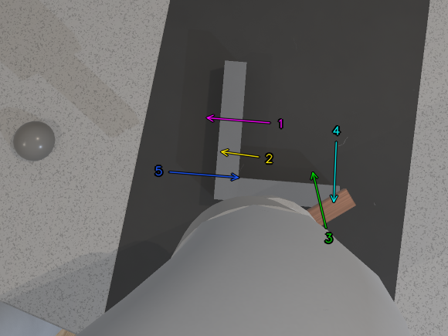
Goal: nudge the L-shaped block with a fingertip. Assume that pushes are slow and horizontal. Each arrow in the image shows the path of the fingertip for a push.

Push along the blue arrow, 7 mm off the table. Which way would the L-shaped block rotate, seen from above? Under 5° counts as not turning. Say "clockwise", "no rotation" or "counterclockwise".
counterclockwise
